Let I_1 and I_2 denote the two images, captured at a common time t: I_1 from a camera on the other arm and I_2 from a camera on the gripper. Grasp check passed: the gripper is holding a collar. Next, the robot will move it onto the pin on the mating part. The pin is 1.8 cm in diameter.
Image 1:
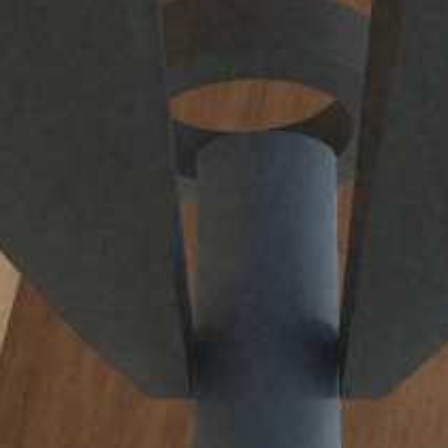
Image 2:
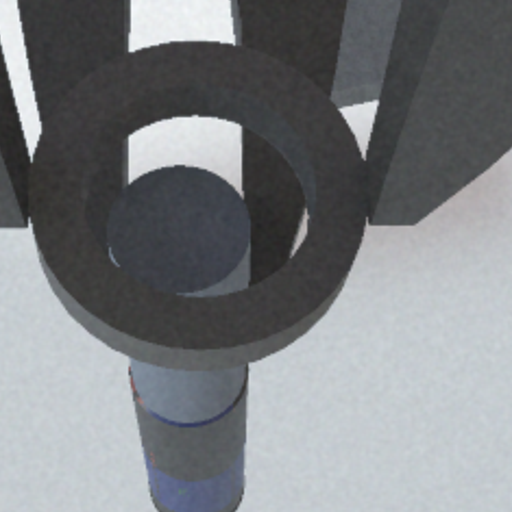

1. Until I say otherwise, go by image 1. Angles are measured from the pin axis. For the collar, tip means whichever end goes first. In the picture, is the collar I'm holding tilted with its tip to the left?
No
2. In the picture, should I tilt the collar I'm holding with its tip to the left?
Yes
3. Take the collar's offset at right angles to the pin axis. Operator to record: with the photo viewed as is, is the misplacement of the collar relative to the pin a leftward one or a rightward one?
Leftward
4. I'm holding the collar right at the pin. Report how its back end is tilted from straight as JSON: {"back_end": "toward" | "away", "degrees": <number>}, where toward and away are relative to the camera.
{"back_end": "away", "degrees": 4}
